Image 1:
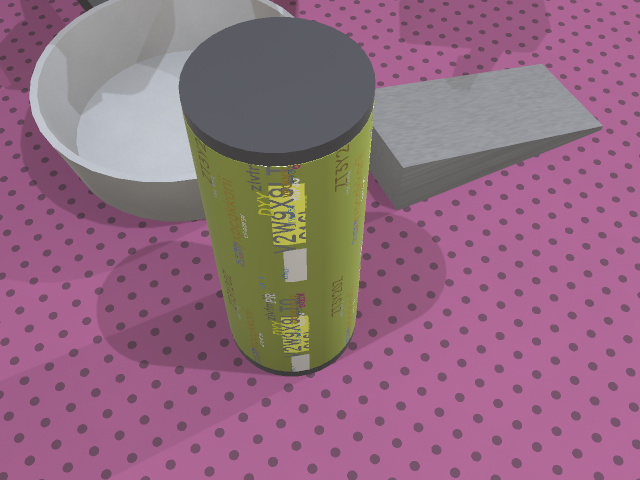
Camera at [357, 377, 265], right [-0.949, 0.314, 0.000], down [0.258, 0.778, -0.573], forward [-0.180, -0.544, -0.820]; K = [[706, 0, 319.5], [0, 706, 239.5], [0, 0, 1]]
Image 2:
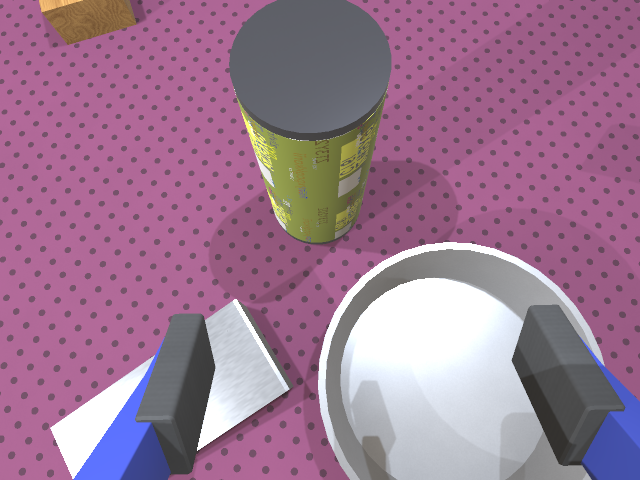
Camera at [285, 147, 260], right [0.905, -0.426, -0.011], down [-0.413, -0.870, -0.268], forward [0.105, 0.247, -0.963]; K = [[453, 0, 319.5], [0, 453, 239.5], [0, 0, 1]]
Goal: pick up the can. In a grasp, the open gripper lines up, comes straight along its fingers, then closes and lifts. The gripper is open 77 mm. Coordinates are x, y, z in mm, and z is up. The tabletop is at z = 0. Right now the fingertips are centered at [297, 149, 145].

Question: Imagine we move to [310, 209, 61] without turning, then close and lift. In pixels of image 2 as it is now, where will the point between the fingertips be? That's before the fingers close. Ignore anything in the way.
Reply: [314, 216]

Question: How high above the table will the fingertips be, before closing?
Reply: 61 mm

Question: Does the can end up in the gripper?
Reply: No.
